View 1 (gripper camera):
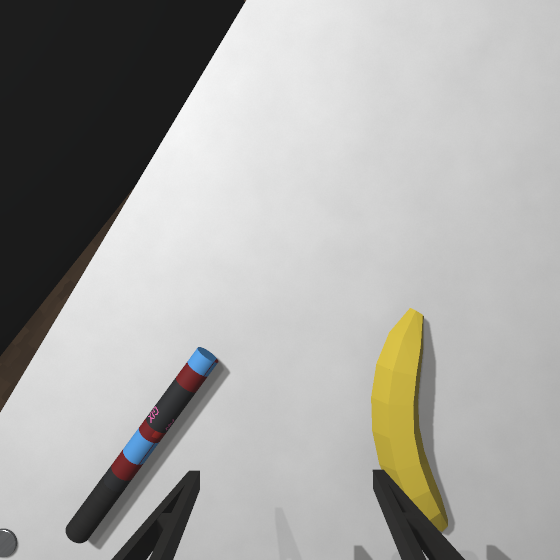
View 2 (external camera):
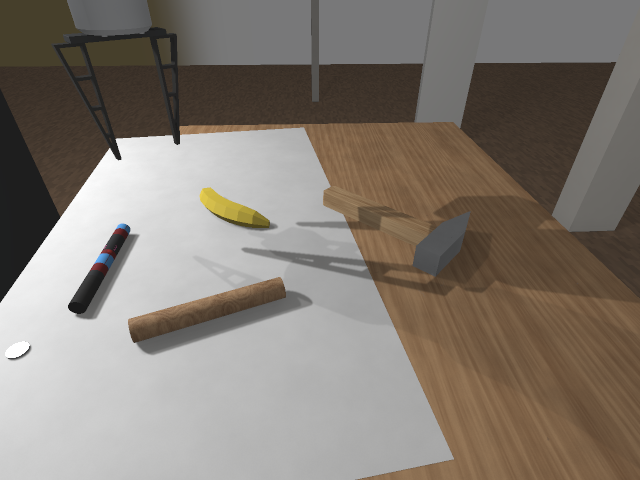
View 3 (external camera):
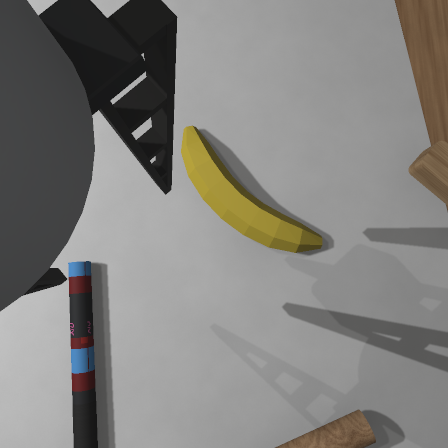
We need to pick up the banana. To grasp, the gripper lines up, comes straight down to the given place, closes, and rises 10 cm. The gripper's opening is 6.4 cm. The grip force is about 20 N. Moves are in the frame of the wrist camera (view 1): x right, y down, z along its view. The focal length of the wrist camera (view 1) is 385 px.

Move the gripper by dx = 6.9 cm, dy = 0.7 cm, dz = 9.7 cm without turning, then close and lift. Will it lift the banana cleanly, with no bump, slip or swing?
Yes.
